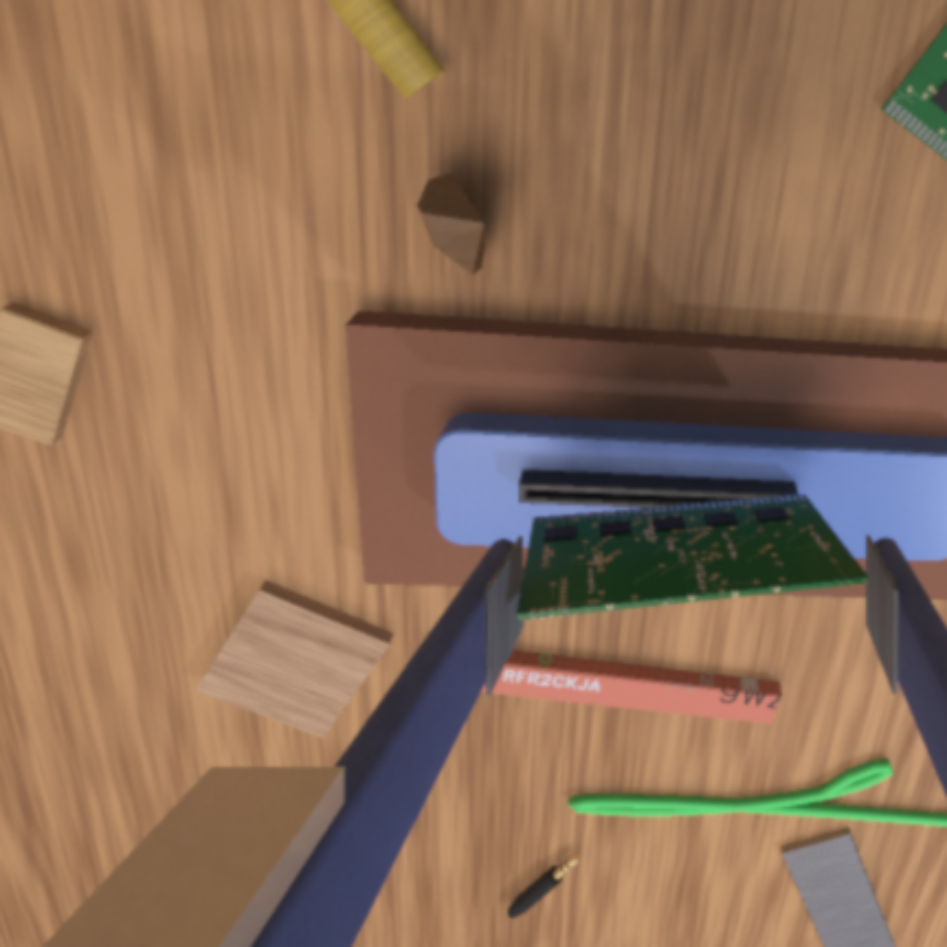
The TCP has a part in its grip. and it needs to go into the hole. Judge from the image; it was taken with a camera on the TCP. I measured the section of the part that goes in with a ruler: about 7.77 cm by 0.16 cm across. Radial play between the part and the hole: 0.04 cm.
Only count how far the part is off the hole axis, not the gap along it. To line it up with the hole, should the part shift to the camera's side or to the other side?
the other side
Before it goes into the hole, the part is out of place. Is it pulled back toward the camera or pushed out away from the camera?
Pulled back
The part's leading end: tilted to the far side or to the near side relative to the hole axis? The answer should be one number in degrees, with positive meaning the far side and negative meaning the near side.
16.8
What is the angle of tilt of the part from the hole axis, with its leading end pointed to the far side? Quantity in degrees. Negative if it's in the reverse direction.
16.8
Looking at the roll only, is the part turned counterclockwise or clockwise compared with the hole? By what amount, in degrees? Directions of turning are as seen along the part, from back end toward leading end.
5.2° counterclockwise
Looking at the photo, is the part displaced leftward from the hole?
No
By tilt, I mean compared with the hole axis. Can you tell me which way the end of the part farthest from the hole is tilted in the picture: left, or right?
Right
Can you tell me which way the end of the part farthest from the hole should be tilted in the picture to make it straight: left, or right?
Left
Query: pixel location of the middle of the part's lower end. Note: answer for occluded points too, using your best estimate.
(673, 507)
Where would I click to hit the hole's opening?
(660, 499)
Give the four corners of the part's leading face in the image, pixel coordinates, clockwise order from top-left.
(539, 516), (799, 494), (799, 499), (539, 521)
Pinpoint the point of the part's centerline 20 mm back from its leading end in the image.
(682, 538)
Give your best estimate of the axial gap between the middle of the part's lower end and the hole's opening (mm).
9.2
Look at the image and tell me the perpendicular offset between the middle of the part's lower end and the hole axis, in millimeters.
5.7
